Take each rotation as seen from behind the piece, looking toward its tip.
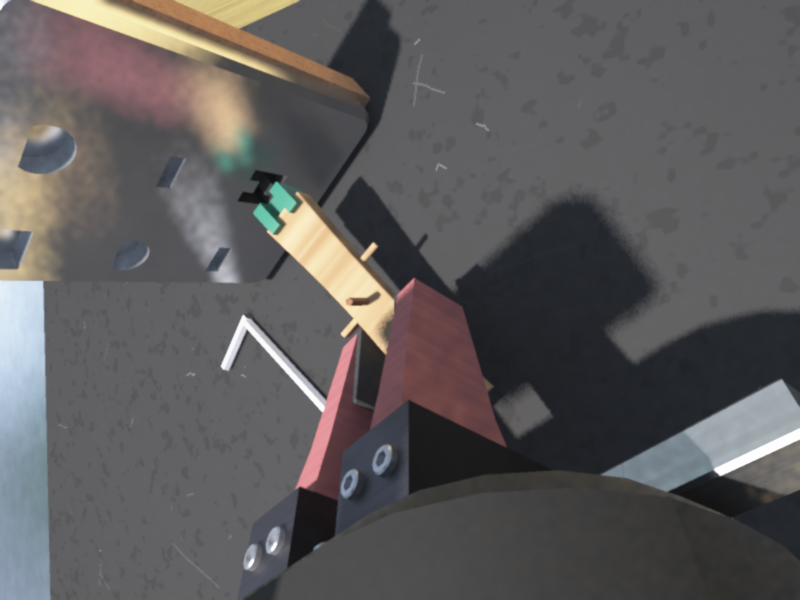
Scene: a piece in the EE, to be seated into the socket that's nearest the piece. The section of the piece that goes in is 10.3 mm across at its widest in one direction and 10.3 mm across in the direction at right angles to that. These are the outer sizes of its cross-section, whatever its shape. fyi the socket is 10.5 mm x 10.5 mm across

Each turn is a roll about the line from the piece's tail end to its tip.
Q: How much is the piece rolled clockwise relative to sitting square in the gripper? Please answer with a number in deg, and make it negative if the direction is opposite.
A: 15
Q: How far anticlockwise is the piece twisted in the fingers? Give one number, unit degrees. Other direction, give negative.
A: -15
